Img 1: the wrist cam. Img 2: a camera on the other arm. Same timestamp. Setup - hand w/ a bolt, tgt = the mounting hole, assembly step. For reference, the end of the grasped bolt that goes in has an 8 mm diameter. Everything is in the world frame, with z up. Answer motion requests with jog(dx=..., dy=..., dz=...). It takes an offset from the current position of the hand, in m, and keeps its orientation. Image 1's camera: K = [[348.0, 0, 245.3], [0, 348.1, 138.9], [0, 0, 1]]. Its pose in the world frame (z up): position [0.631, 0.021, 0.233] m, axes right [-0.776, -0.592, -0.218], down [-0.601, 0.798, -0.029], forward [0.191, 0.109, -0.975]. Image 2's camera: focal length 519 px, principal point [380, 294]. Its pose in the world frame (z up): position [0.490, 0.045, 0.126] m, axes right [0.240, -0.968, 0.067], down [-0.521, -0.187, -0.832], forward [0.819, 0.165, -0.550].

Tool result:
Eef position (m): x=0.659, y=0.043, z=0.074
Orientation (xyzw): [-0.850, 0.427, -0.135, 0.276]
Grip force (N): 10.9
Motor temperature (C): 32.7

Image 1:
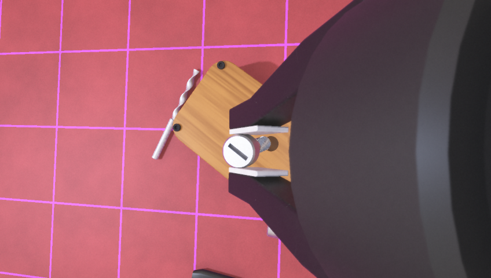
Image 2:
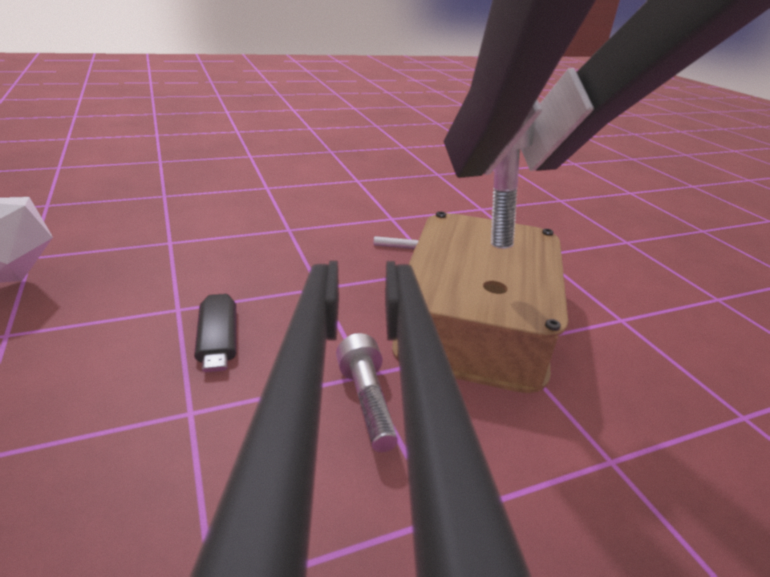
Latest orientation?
[-0.850, 0.427, -0.135, 0.276]

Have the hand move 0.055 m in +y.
jog(dx=0.000, dy=0.055, dz=0.000)

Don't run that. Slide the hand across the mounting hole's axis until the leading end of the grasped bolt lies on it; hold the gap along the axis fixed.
jog(dx=-0.001, dy=-0.001, dz=0.000)
